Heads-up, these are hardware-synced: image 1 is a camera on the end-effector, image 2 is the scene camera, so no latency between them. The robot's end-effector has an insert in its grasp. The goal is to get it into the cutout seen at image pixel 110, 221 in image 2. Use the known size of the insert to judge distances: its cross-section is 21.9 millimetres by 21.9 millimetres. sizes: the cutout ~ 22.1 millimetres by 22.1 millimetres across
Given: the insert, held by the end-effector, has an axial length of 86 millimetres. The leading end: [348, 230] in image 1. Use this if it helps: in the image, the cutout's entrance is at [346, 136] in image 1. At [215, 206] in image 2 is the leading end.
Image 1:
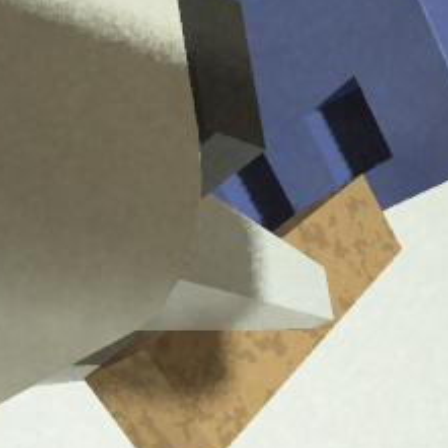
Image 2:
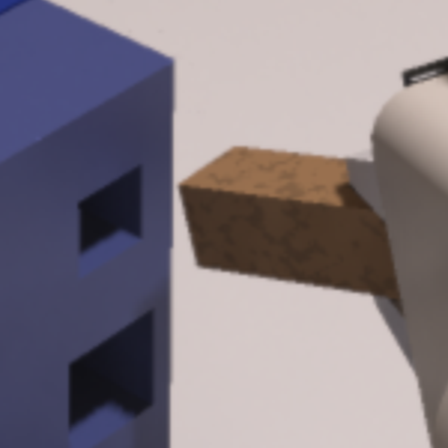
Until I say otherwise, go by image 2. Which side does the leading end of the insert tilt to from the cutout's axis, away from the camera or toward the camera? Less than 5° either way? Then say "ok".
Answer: Away
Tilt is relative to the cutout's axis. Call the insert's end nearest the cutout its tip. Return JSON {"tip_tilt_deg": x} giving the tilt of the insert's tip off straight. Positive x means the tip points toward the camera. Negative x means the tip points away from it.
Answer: {"tip_tilt_deg": -10}
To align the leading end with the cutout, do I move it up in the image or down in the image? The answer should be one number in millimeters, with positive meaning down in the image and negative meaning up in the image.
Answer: 14.6
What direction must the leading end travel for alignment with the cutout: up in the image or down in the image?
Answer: Down
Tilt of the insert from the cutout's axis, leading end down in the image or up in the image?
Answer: Down
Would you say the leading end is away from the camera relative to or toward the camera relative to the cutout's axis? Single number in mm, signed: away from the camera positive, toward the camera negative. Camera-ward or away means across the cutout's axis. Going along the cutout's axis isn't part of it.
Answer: 15.7
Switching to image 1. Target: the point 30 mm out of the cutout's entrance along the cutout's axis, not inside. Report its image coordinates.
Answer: [268, 181]
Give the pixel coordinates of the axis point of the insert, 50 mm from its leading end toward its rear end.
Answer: [252, 318]
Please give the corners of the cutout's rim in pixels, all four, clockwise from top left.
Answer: [303, 117], [354, 75], [393, 157], [339, 187]
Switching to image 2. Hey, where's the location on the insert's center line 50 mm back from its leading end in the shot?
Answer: [384, 229]
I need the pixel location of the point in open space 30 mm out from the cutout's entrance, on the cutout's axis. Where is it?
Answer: [206, 271]
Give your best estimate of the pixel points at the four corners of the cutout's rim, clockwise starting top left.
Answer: [78, 202], [142, 163], [142, 239], [79, 279]
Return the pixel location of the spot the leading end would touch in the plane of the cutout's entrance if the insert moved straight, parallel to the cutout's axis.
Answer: [170, 183]
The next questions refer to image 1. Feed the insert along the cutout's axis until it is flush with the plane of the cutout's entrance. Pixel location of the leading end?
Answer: [381, 207]
